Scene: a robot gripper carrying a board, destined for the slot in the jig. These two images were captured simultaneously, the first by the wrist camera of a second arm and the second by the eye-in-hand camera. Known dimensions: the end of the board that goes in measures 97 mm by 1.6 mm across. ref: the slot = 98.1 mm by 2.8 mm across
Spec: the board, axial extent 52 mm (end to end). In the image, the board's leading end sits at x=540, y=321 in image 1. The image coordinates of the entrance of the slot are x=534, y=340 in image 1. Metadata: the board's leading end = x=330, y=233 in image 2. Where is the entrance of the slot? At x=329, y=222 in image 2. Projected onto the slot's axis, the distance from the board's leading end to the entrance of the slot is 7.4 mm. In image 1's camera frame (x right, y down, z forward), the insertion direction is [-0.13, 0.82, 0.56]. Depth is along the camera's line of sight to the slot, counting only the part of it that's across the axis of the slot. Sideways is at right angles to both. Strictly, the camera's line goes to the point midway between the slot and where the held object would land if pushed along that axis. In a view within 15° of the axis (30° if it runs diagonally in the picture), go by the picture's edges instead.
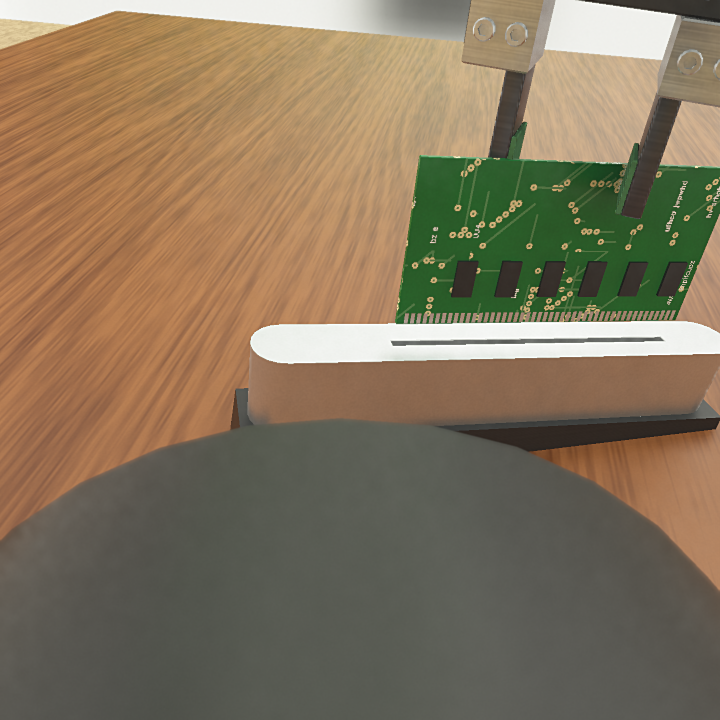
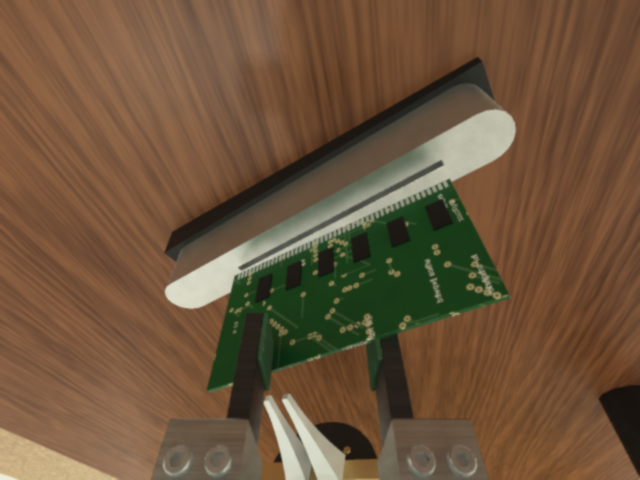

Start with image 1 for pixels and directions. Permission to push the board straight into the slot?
Not yet. Roll the board 2.1° anticlockwise, as seen from its back end. Then push it straight in.
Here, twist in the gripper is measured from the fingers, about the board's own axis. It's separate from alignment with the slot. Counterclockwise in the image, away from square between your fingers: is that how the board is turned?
Yes
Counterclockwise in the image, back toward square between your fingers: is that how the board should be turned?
No
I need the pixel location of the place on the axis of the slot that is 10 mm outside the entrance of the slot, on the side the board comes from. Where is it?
x=543, y=314
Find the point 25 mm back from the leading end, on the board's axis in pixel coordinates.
x=561, y=250
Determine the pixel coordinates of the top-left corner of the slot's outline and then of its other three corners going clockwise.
x=395, y=340, x=657, y=336, x=661, y=341, x=397, y=345
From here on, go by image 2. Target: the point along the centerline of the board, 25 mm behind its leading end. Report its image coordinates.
x=331, y=281
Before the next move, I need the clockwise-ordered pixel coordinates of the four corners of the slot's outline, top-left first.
x=239, y=266, x=437, y=162, x=440, y=167, x=243, y=269
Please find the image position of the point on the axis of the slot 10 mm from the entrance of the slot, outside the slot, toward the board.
x=330, y=238
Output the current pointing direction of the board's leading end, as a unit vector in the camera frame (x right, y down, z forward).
[0.00, -0.67, 0.75]
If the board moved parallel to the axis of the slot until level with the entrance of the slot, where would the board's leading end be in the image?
x=329, y=222
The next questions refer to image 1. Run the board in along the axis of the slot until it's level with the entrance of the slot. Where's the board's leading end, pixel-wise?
x=534, y=340
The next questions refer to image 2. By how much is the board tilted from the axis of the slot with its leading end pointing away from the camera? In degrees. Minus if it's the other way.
-0.1
